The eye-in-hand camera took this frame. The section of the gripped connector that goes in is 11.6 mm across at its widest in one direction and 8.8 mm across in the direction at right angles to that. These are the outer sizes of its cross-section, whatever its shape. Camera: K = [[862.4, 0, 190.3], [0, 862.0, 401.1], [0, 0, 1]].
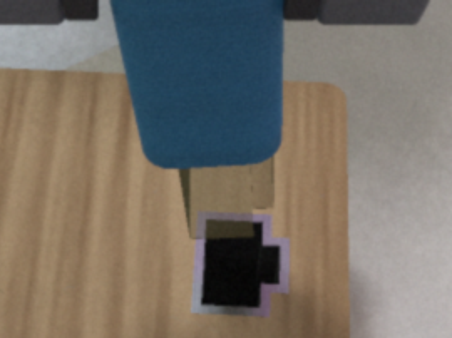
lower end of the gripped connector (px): (220, 192)
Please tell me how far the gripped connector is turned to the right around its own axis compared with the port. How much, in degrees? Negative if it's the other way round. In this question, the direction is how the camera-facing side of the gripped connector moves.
3
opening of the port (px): (232, 262)
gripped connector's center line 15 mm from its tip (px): (211, 93)
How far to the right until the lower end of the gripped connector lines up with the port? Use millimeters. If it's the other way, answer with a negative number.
1.9
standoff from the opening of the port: 13.9 mm
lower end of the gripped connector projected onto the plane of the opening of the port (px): (217, 261)
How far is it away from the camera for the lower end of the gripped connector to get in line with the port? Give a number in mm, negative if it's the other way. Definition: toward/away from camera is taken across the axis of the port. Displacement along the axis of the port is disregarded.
0.0
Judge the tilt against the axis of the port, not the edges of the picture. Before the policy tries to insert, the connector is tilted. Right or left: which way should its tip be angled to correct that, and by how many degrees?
Left, 5 degrees
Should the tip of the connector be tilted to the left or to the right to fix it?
The tip should be tilted to the left.
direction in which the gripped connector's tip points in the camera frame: [0.09, 0.38, 0.92]
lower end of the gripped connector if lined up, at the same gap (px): (238, 194)
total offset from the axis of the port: 1.9 mm
